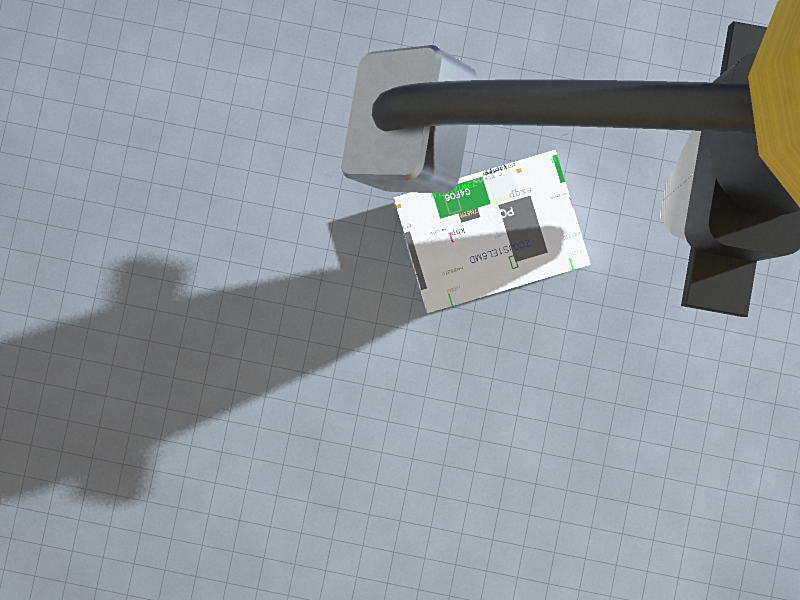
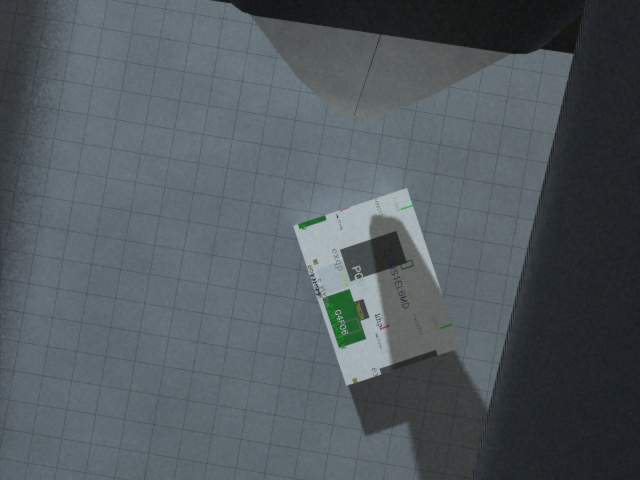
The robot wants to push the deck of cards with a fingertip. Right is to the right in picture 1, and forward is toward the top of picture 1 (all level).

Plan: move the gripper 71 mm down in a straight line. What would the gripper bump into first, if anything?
The table
